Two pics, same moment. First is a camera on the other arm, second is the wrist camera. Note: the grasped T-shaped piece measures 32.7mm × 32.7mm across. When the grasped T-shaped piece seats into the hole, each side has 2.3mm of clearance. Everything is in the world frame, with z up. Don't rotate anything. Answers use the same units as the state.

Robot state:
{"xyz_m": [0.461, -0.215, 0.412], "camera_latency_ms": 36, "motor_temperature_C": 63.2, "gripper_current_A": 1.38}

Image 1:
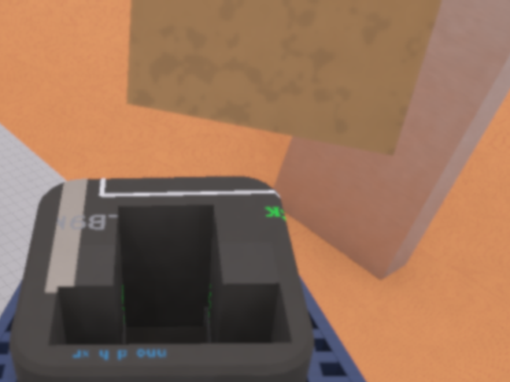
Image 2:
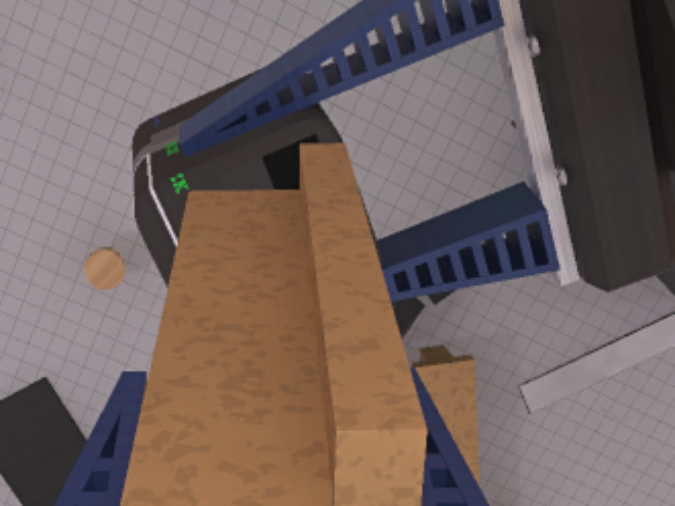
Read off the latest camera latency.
36 ms
